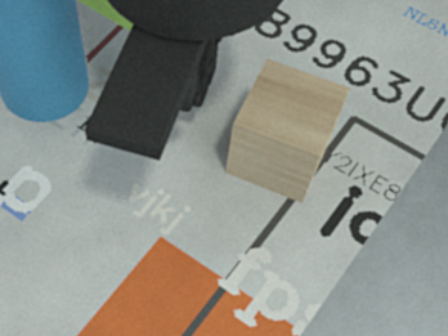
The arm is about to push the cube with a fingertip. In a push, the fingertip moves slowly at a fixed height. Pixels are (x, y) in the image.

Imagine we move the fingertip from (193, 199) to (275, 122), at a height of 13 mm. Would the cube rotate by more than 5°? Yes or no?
Yes
